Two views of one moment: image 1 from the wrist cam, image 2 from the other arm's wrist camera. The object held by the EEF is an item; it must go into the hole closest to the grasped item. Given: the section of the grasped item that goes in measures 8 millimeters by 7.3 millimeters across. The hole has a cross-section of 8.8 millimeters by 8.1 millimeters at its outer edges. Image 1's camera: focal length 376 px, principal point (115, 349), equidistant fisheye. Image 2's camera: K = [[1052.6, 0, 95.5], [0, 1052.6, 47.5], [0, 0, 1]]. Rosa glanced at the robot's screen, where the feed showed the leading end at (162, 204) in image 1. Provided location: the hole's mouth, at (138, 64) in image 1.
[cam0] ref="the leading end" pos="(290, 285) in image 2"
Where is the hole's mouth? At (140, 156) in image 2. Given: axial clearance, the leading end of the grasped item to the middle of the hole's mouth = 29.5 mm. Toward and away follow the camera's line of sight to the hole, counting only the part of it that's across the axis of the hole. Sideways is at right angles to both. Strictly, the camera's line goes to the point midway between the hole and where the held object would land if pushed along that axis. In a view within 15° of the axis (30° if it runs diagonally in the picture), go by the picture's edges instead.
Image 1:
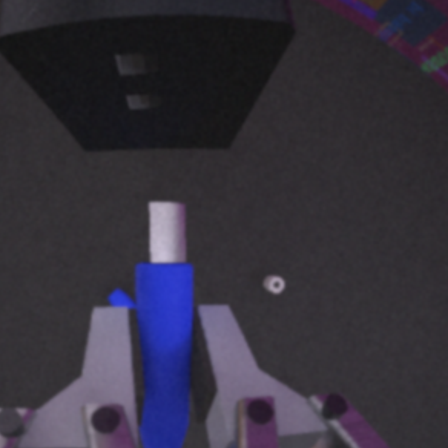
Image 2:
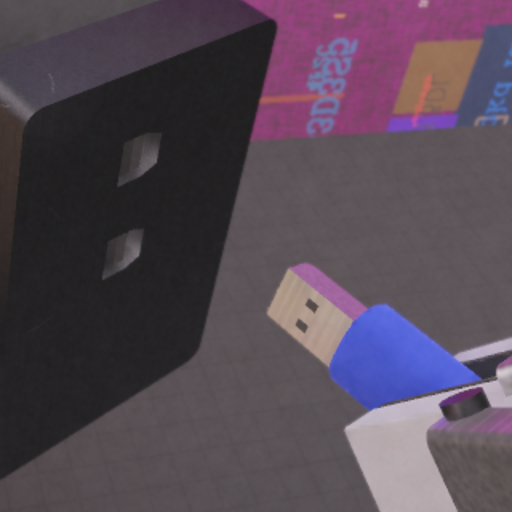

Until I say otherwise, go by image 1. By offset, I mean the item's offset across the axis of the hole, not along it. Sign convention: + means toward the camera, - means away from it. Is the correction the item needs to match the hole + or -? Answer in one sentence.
The correction is +.

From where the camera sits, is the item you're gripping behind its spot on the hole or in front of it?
Behind

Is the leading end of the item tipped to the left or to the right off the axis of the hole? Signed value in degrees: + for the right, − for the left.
0

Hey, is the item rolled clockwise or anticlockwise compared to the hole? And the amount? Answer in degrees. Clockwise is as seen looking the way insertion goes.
17° clockwise

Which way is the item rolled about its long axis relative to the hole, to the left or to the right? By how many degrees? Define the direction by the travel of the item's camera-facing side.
17° right

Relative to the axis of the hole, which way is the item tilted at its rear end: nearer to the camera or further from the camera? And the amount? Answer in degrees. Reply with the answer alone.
0°
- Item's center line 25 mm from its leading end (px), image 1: (163, 327)
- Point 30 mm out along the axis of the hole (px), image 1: (143, 203)
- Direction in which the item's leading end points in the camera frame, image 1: [-0.02, -0.97, -0.24]
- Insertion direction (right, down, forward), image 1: [-0.02, -0.97, -0.24]
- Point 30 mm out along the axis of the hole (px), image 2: (283, 273)
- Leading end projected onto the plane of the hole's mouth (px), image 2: (152, 171)
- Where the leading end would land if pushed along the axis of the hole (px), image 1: (157, 73)

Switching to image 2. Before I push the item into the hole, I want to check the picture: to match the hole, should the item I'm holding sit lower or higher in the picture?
higher

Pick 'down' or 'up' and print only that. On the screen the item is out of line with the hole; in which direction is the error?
down

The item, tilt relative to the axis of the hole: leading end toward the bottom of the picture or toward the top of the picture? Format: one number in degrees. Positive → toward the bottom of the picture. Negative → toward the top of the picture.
0
